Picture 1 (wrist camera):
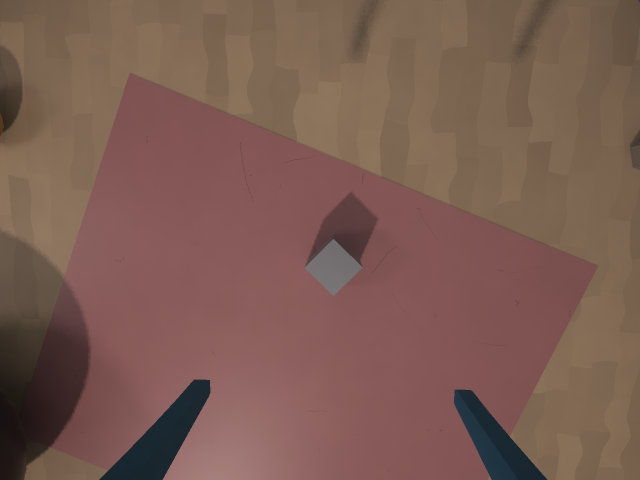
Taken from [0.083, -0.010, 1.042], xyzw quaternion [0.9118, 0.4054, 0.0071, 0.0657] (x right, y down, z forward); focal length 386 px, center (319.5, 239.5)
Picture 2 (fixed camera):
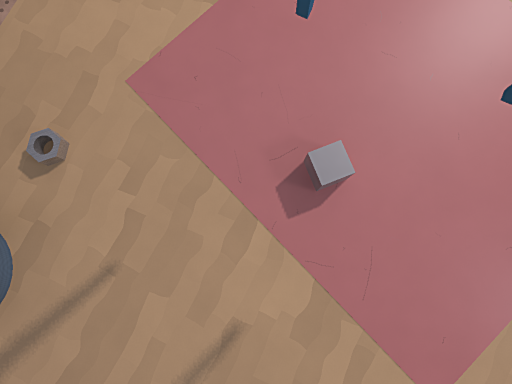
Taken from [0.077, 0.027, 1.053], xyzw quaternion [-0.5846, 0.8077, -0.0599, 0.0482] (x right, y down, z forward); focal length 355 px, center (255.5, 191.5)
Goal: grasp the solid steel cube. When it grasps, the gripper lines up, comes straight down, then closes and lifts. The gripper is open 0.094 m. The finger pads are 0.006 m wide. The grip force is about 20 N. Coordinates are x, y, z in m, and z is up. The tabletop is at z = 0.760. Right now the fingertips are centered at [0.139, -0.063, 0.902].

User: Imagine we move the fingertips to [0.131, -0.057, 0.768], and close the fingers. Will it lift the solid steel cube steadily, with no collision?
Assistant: No
